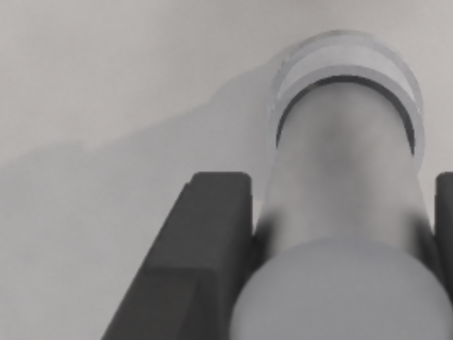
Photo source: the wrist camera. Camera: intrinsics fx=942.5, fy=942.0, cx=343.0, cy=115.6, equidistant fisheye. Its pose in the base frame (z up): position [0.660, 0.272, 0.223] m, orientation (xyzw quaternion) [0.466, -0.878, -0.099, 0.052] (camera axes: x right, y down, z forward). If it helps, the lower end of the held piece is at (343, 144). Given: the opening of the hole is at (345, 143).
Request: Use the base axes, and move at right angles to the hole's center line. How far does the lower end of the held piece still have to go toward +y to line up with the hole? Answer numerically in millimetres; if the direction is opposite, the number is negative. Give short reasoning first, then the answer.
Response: Move to the right ≈ 0.4 mm, along [-0.56, -0.83, 0.00]
Move toward the bottom of the picture ≈ 0.1 mm, along [-0.83, 0.56, 0.00]
y: 0.4 × -0.83 + 0.1 × 0.56 = -0.3 mm
So: -0.3

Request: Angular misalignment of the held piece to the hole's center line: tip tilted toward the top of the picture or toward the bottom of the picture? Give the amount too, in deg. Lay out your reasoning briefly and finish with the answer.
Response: Tip at (343, 144)
50 mm back along its center line: (343, 227)
If it were straight, that would be at (343, 227)
The difference has a component of 0.5 px toward the top of the picture
At about 6.27 px/mm, that's 0.5 / 6.27 = 0.1 mm
Its back end leans asin(0.1 / 50) = 0° that way
So: 0 deg

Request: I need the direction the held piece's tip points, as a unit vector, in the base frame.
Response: [0.00, 0.00, -1.00]

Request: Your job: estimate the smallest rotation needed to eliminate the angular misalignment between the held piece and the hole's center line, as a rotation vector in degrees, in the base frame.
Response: [0, 0, 0]

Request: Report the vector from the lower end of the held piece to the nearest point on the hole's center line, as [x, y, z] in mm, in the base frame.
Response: [-0.3, -0.2, 0.0]
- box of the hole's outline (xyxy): [276, 75, 414, 208]
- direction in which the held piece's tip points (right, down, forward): [0.00, -0.22, 0.98]
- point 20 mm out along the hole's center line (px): (345, 170)

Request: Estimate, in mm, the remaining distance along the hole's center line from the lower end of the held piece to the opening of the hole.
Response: Can't tell exactly when looking along the axis: probably 0 to 5 mm. A side view would settle it.
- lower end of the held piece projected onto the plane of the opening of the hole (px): (343, 142)
